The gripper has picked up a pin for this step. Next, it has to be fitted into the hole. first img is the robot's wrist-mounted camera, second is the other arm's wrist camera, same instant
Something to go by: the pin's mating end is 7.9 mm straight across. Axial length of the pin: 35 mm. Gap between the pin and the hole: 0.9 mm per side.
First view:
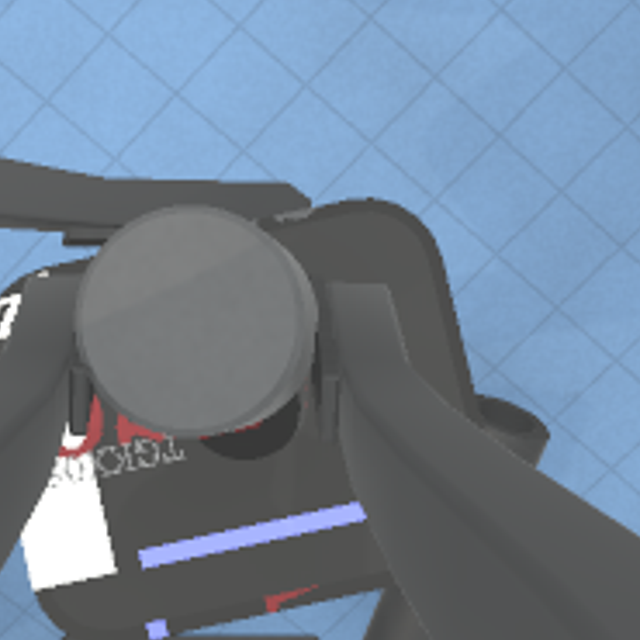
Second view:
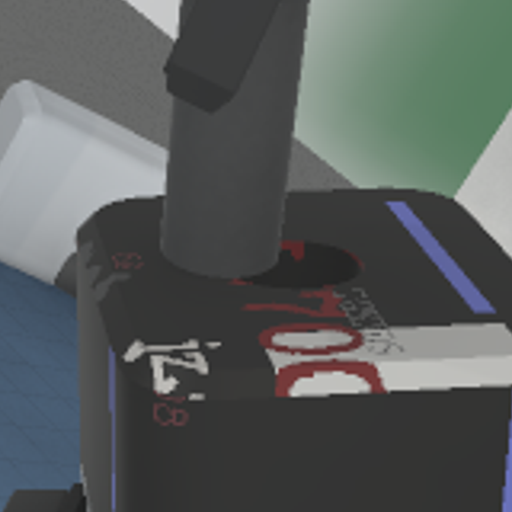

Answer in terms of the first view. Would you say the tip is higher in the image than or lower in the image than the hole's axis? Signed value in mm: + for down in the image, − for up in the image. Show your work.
Tip at (246, 333), hole at (244, 397)
Gap along the axis ≈ 0.7 mm
Pushed straight in, it lands at (246, 334)
Its miss has a component of 63.0 px up in the image
Scale that way ≈ 13.07 px/mm
Offset = 63.0 / 13.07 = 4.8 mm
Answer: -4.8
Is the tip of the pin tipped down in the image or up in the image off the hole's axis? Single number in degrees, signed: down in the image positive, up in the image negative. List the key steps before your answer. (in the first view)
Tip at (246, 333)
30 mm back along its center line: (197, 322)
If it were straight, that would be at (257, 281)
The difference has a component of 40.1 px down in the image
At about 16.19 px/mm, that's 40.1 / 16.19 = 2.5 mm
Its rear end leans asin(2.5 / 30) = 5° that way, so its tip points up in the image
Answer: -5
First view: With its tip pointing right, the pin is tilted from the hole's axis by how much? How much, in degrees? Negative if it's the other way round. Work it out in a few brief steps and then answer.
Tip at (246, 333)
30 mm back along its center line: (197, 322)
If it were straight, that would be at (257, 281)
The difference has a component of 60.3 px left
At about 16.33 px/mm, that's 60.3 / 16.33 = 3.7 mm
Its rear end leans asin(3.7 / 30) = 7° that way, so its tip points right
Answer: 7
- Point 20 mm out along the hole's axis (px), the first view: (251, 375)
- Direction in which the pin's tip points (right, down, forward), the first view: [0.16, 0.03, 0.99]
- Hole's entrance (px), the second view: (291, 264)
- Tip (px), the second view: (219, 250)
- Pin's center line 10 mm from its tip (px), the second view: (234, 107)
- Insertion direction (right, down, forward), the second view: [-0.02, 0.88, 0.48]
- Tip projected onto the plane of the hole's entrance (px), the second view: (219, 260)
